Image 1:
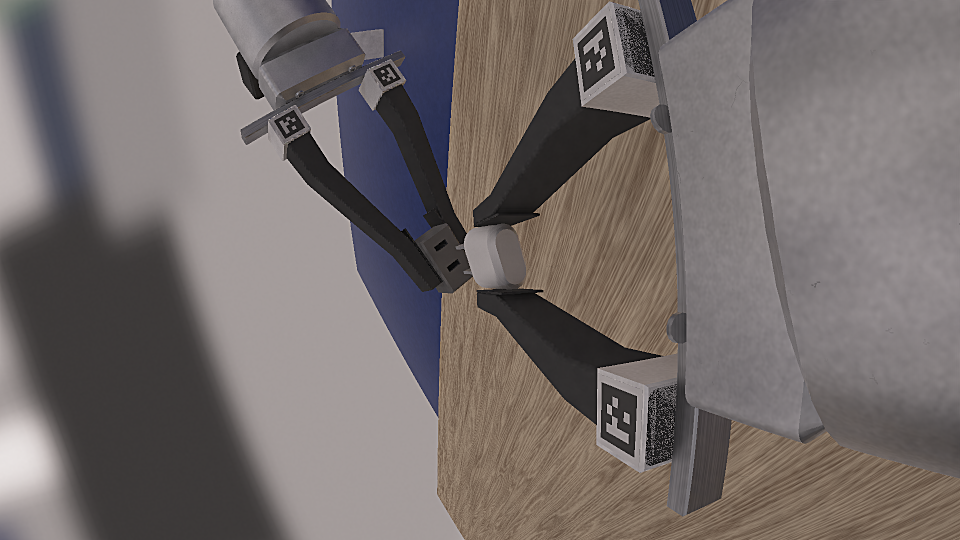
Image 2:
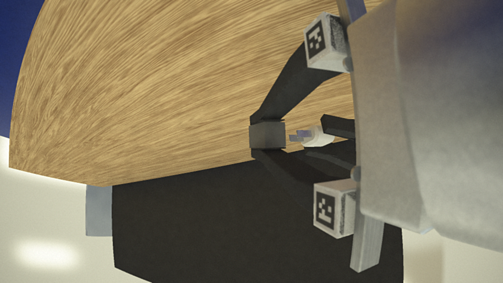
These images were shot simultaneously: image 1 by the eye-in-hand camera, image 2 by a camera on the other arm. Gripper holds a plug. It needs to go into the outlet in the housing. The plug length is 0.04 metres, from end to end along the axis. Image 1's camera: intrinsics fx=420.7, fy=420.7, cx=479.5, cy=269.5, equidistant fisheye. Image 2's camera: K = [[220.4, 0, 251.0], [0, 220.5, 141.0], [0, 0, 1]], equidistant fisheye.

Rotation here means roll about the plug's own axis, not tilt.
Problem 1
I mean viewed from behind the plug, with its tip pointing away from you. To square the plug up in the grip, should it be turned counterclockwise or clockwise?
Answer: clockwise
